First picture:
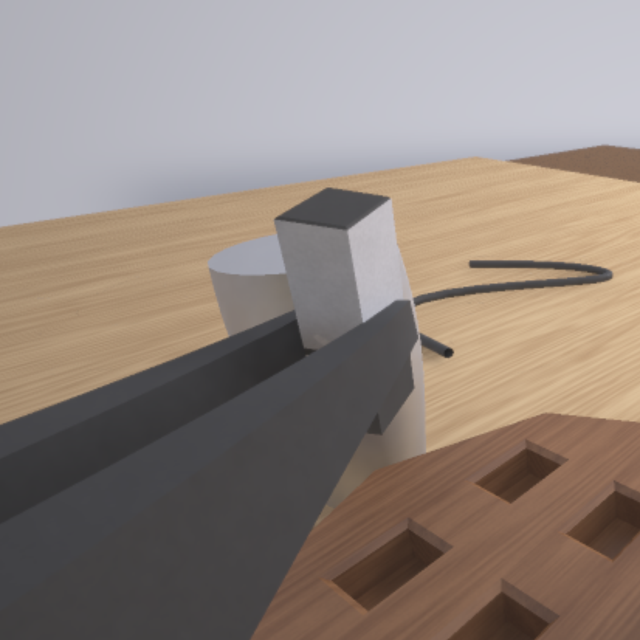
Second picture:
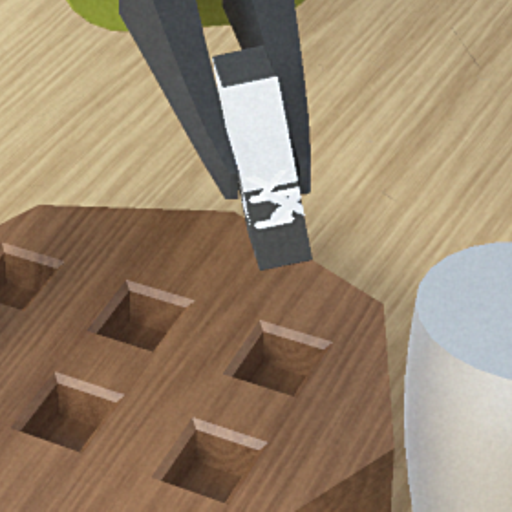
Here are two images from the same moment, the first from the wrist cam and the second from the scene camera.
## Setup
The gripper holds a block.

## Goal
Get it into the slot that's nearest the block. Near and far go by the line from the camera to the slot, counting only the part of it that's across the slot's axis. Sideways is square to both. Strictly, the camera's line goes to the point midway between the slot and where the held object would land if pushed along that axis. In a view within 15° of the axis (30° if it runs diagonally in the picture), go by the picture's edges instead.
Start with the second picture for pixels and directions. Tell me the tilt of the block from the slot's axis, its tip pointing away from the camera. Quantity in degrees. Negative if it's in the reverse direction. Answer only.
-5
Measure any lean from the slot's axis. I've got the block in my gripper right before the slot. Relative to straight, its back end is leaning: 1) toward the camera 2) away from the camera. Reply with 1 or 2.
2
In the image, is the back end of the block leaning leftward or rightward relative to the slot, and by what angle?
Leftward, 10°
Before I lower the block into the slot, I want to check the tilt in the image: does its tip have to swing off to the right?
No
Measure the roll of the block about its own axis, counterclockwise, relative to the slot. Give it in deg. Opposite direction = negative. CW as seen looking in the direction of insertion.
32
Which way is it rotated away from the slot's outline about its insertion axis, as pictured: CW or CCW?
CCW
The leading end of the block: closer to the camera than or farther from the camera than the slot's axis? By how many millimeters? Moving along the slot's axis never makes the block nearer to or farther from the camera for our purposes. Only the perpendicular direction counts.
closer, 7.4 mm
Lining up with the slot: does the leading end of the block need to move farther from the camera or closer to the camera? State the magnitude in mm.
farther, 7.4 mm
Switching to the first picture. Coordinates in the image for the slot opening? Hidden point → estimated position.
(387, 561)
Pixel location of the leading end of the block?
(371, 408)
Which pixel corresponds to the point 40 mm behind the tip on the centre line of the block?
(342, 240)
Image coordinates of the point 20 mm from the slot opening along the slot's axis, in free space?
(367, 494)
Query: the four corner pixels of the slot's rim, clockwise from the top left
(329, 575), (406, 523), (443, 548), (366, 606)
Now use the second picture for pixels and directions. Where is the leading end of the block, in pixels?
(280, 248)
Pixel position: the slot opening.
(277, 357)
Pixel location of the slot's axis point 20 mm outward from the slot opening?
(279, 290)
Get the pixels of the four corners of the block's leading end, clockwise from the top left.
(251, 237), (298, 227), (310, 260), (261, 270)
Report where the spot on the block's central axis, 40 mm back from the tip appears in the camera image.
(249, 91)
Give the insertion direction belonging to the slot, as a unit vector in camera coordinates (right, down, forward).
[0.10, 0.87, 0.49]
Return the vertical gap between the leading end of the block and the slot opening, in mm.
37.3 mm
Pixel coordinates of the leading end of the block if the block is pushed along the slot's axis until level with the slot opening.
(277, 378)
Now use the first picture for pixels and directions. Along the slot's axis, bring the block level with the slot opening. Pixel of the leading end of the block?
(408, 537)
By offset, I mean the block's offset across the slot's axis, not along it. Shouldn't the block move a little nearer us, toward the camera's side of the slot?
Yes
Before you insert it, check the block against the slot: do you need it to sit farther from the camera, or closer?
Closer
